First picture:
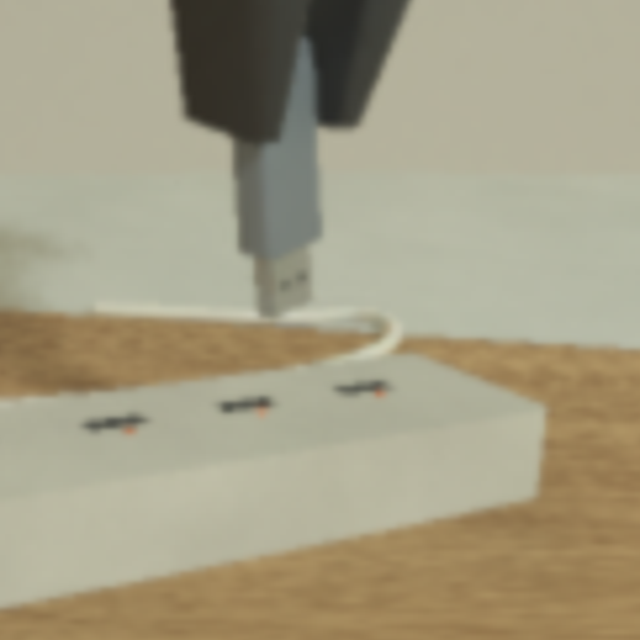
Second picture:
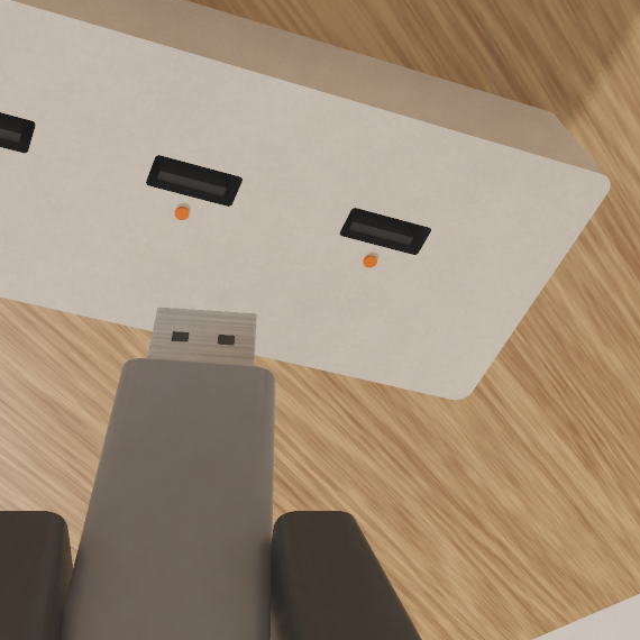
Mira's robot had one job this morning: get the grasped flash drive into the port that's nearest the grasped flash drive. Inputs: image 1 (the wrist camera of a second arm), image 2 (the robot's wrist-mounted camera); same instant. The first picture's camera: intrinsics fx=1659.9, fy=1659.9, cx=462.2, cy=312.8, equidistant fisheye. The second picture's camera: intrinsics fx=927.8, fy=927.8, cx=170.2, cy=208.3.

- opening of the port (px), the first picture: (245, 404)
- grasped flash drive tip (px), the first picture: (285, 308)
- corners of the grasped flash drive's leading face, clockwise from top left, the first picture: (256, 316), (295, 296), (314, 300), (276, 319)
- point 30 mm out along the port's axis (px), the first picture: (255, 251)
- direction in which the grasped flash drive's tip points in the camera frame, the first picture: [0.03, 0.94, 0.34]
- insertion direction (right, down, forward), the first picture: [-0.09, 0.97, 0.24]
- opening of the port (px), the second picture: (194, 181)
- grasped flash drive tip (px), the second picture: (206, 324)
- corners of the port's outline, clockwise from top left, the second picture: (156, 154), (243, 177), (231, 207), (144, 184)
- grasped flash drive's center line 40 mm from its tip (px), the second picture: (169, 610)
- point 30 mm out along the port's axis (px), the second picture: (211, 325)
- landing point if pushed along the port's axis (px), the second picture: (195, 228)
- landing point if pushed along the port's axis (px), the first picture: (278, 413)
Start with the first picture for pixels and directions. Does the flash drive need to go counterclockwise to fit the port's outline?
No
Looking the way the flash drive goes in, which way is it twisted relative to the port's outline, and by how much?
Counterclockwise, 19°
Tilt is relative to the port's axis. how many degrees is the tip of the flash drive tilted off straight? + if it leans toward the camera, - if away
-5°
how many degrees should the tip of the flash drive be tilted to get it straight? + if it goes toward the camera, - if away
+5°
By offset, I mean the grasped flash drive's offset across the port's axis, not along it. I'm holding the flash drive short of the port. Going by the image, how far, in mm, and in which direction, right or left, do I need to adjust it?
6.5 mm, left
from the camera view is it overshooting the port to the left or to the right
to the right
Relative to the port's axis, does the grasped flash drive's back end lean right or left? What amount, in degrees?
left, 8°
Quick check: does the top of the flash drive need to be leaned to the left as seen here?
No.
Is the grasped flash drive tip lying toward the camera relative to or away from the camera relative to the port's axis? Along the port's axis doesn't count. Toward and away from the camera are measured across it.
toward
